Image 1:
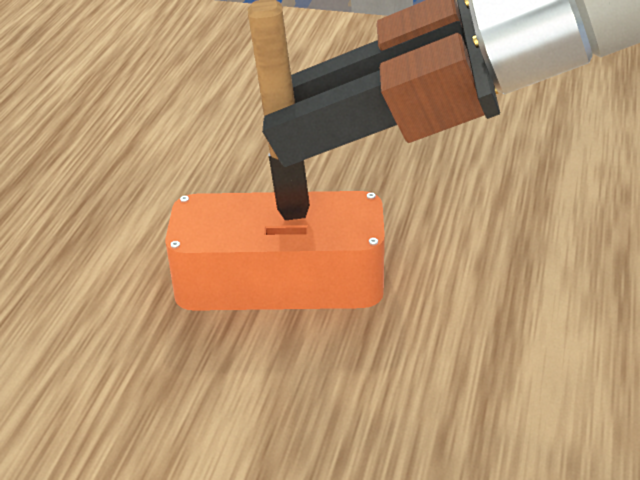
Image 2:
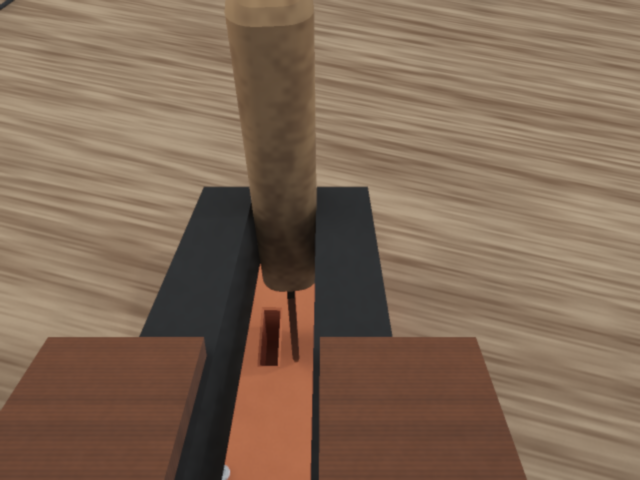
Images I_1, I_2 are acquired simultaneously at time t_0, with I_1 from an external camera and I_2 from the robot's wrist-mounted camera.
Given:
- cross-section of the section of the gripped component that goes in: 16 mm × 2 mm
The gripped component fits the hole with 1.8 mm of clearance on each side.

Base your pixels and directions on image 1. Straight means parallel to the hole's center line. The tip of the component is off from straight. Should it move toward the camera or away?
toward
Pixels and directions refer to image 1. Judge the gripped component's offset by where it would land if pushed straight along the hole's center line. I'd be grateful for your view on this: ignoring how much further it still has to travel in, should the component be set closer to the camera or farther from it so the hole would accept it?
closer
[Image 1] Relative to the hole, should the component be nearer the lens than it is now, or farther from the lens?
Nearer
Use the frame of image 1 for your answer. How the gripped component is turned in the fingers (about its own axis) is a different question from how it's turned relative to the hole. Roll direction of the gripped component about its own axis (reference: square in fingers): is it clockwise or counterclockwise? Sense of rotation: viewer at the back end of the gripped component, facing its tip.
Counterclockwise
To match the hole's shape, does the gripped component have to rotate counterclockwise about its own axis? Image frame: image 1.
No
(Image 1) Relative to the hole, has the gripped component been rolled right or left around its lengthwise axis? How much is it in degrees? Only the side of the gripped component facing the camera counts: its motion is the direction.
Right, 5°
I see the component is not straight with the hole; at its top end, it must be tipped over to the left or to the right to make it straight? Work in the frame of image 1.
It must be tipped to the right.
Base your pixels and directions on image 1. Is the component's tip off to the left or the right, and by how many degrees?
The right, 4°
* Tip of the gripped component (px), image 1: [295, 218]
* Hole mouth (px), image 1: [286, 230]
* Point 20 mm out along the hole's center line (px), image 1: [284, 196]
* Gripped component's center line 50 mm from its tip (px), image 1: [282, 133]
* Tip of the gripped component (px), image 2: [295, 347]
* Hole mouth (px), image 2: [270, 336]
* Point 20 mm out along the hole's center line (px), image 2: [267, 305]
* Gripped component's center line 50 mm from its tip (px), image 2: [288, 247]
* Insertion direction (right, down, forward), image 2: [-0.03, 0.59, 0.81]
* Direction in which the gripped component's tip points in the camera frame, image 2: [0.00, 0.64, 0.77]
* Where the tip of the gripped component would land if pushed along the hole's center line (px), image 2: [295, 348]
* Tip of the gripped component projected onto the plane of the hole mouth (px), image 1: [295, 219]
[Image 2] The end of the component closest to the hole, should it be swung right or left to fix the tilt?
It should be swung left.
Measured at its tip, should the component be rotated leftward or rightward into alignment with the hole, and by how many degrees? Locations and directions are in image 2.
Leftward, 2°
